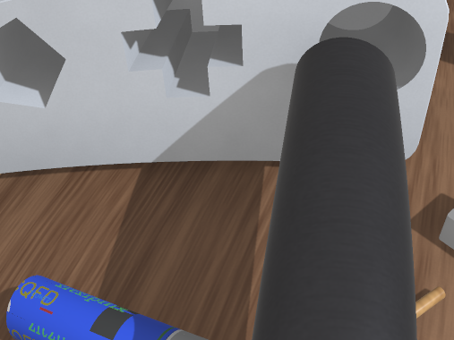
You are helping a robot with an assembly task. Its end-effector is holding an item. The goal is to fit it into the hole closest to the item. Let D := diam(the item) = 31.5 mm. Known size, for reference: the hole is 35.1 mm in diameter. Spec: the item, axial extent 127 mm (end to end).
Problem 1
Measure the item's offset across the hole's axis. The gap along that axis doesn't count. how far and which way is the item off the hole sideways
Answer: 10.8 mm left
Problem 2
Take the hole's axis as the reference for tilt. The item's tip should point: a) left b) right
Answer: a
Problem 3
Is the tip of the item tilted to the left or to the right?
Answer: The tip is tilted to the right.
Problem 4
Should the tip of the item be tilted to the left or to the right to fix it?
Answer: The tip should be tilted to the left.
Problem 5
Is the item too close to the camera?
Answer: No.
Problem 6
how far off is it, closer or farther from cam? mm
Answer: farther, 3.6 mm
